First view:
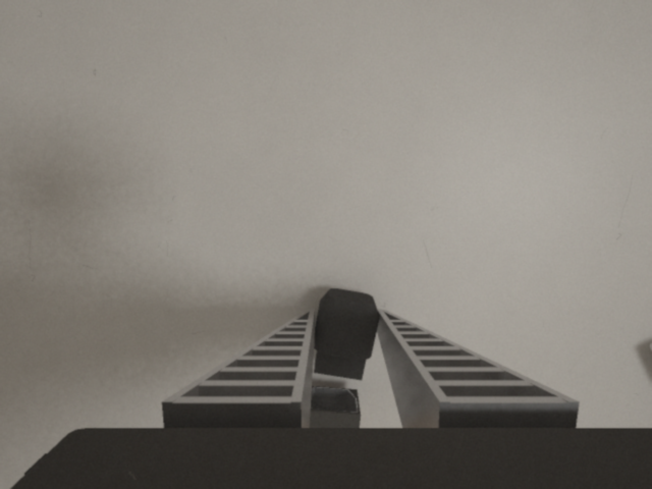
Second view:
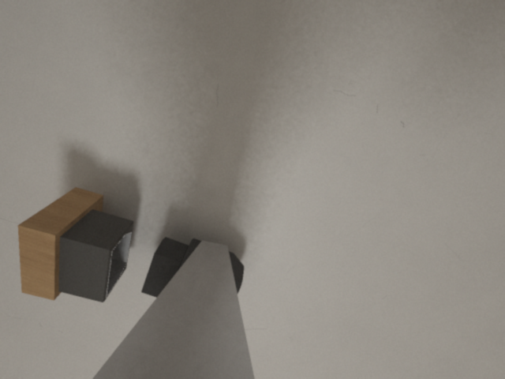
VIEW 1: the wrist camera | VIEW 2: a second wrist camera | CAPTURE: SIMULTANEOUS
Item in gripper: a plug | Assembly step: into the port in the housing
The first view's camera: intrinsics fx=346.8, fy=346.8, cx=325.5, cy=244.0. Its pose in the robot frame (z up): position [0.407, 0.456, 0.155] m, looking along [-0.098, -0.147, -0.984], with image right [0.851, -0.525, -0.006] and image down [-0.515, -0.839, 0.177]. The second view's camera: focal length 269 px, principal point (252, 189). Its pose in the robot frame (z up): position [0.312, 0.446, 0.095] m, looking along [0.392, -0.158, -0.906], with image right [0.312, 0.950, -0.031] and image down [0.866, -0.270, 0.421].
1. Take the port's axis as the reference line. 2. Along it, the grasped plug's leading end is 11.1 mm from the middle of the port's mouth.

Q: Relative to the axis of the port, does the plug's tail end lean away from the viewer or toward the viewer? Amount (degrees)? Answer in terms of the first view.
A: 1° toward
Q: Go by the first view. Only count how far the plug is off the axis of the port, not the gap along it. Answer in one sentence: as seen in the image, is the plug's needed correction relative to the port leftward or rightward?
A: Its needed correction is leftward.
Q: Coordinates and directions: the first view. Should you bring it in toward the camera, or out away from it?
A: In toward the camera
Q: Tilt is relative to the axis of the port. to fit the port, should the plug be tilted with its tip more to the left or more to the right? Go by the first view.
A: right
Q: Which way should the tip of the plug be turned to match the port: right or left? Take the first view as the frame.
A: Right
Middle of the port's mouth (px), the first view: (331, 398)
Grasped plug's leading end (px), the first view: (337, 368)
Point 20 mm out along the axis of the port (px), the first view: (335, 356)
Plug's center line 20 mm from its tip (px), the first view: (345, 327)
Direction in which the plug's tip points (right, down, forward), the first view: [-0.17, 0.97, 0.19]
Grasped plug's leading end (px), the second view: (154, 260)
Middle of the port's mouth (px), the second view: (119, 260)
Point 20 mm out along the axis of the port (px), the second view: (172, 274)
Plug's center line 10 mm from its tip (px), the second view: (178, 269)
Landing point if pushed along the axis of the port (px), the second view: (127, 253)
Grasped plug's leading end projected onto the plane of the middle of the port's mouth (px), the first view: (335, 390)
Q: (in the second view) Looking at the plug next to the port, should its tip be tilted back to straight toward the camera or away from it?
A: Its tip should be tilted back away from the camera.
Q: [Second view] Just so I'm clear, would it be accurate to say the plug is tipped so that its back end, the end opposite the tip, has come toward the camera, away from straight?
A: No
